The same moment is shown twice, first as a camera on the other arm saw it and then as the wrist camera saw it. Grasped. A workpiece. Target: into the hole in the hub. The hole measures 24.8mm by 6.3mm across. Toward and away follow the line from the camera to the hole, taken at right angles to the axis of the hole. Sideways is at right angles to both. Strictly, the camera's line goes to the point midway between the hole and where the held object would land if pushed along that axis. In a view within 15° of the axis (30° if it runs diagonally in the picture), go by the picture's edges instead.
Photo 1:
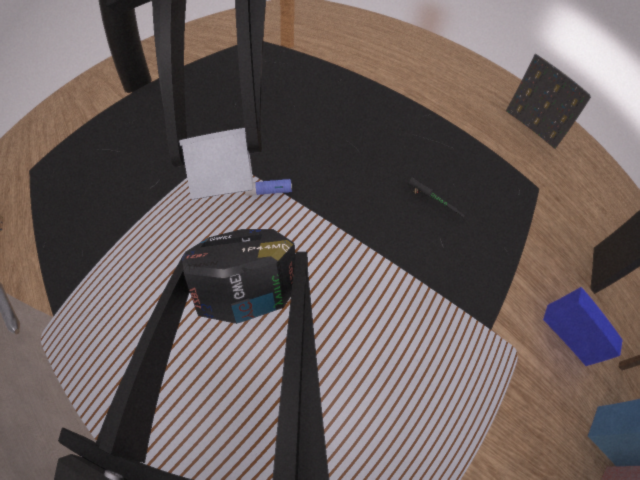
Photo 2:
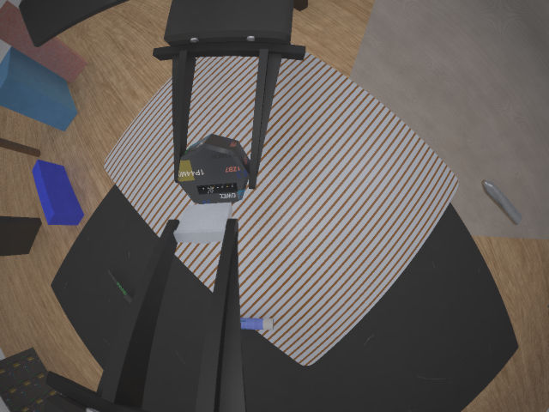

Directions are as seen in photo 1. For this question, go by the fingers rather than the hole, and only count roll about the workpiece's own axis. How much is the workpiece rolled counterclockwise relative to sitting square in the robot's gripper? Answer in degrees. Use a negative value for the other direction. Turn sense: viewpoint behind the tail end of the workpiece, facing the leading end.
+3
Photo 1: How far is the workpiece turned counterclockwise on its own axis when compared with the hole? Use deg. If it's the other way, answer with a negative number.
0
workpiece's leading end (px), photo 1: [222, 193]
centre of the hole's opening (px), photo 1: [231, 240]
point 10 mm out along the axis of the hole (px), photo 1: [226, 216]
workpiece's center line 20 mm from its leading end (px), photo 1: [214, 141]
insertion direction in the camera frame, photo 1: [0.09, 0.93, 0.37]
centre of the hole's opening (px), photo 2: [217, 188]
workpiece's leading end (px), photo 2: [210, 207]
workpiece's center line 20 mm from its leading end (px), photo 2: [201, 232]
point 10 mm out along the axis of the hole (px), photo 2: [213, 198]
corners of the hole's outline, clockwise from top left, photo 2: [196, 185], [236, 182], [238, 191], [199, 194]
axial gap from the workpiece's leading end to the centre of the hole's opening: 19.2 mm
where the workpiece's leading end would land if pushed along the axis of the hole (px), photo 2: [217, 188]
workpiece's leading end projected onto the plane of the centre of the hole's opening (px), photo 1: [231, 240]
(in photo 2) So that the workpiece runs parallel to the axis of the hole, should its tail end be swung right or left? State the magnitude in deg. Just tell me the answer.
0°
